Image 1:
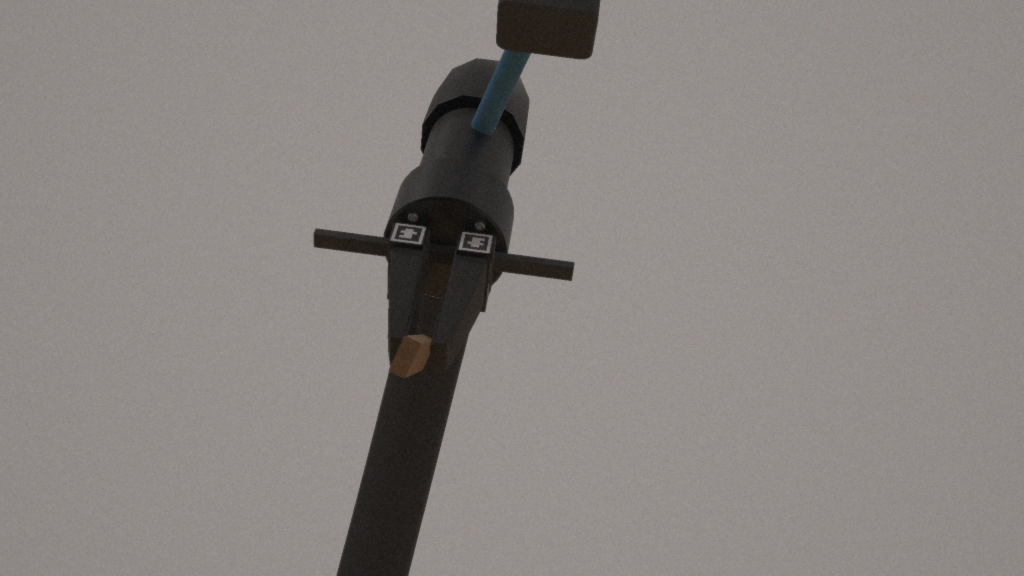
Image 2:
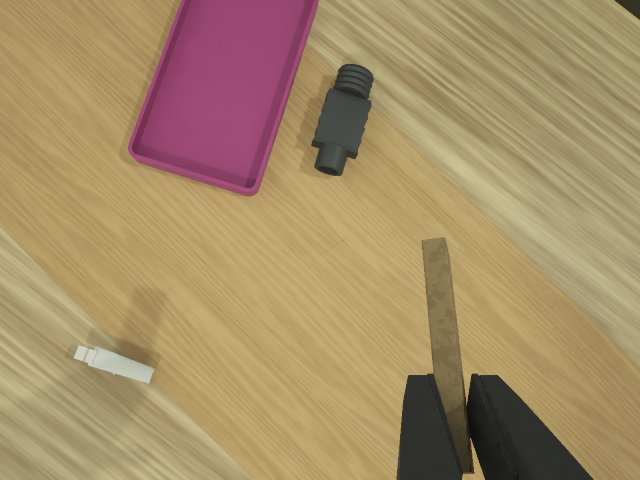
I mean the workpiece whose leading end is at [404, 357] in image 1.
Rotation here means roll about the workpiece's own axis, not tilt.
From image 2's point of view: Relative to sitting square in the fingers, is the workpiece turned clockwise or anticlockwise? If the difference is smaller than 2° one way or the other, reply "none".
Anticlockwise
